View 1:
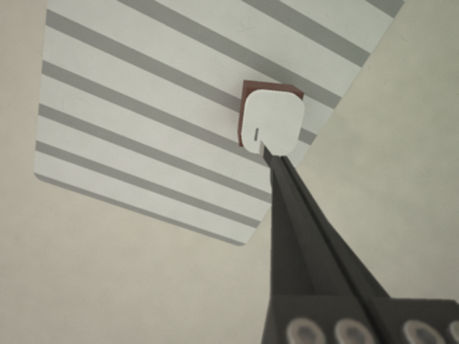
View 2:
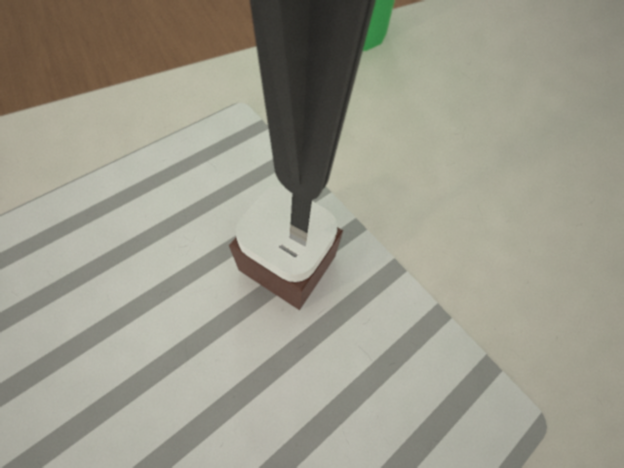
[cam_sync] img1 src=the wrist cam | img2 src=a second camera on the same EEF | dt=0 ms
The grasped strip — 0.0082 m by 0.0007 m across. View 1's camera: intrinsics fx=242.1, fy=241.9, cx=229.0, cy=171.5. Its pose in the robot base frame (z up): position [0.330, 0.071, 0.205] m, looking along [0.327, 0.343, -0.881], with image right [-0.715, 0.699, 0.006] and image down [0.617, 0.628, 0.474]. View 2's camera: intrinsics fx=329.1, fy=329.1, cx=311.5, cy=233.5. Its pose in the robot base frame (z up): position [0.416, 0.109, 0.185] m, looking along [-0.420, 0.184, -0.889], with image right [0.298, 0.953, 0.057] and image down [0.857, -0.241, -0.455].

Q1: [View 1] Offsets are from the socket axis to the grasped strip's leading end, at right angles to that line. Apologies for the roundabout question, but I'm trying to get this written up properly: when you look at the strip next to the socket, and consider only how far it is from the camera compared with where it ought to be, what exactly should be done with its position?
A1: Move it closer to the camera
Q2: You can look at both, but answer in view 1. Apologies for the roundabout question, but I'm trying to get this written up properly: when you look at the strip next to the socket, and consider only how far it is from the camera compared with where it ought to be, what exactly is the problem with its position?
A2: It's too far from the camera
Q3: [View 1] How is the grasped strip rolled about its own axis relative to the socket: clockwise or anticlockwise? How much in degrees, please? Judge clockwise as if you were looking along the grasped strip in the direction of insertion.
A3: 2° anticlockwise
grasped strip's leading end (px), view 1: (260, 146)
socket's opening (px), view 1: (256, 135)
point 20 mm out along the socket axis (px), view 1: (259, 146)
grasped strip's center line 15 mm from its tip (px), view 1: (266, 154)
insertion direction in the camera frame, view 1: [-0.01, -0.47, 0.88]
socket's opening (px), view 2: (288, 250)
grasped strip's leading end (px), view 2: (297, 241)
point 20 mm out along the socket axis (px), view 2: (288, 230)
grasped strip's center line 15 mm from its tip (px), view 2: (299, 221)
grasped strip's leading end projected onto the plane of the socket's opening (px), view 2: (297, 251)
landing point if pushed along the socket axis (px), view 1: (258, 140)
